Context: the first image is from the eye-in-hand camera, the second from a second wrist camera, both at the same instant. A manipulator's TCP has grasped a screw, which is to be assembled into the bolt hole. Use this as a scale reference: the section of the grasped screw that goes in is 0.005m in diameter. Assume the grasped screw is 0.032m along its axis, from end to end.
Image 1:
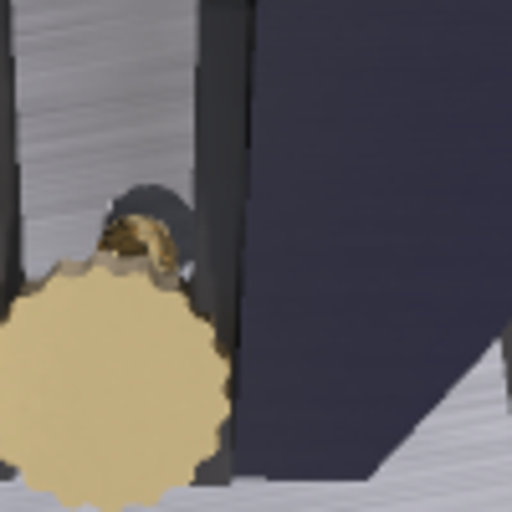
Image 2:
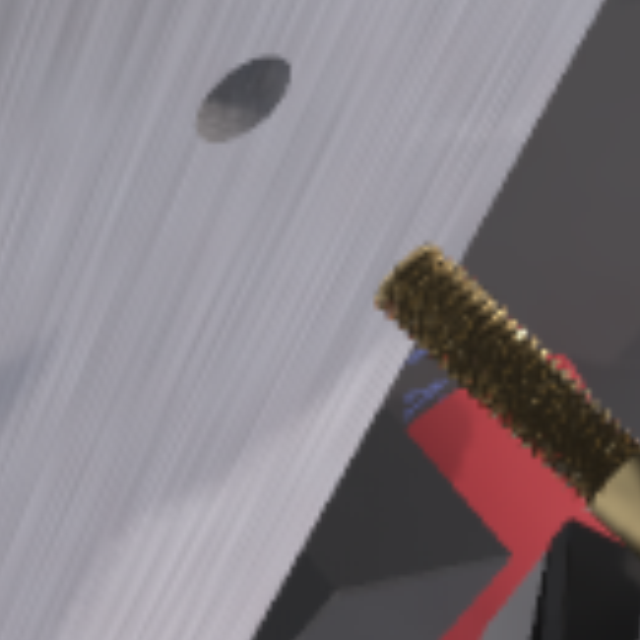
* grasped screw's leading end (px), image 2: (403, 273)
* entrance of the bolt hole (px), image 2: (243, 99)
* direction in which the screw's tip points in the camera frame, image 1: [0.02, -0.38, 0.93]
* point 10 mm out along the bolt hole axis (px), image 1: (144, 235)
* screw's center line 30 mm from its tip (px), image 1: (106, 383)
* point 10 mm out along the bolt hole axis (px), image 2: (351, 222)
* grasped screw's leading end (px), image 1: (136, 255)
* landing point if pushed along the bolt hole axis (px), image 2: (254, 103)
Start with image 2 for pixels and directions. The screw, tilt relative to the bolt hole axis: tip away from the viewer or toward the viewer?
toward
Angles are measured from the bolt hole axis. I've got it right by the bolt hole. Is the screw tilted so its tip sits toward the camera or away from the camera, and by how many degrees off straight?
Tip toward the camera, 9°
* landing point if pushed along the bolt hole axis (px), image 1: (142, 251)
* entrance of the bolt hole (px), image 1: (148, 234)
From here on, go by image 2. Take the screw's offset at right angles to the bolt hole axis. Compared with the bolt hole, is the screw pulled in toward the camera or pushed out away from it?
Pushed out
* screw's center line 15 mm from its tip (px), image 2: (598, 459)
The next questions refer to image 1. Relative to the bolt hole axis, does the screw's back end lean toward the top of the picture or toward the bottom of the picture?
down
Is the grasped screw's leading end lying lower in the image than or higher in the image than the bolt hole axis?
lower
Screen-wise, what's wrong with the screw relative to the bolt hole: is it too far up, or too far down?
It's too far down on the screen.
